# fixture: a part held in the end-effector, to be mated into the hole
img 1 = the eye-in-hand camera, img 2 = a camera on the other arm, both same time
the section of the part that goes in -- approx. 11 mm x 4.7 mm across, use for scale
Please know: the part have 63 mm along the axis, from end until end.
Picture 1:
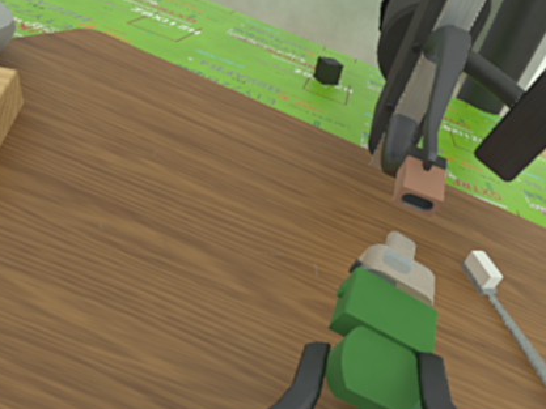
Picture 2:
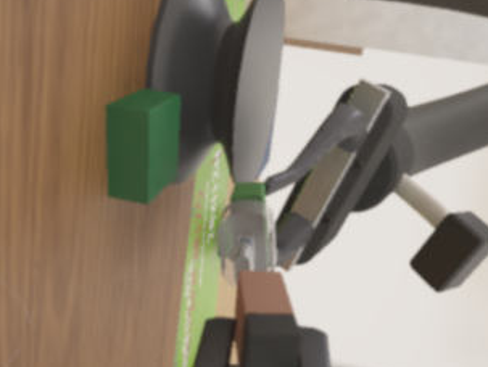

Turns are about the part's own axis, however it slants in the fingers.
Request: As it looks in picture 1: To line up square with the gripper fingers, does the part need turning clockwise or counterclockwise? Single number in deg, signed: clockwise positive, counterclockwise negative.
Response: -28
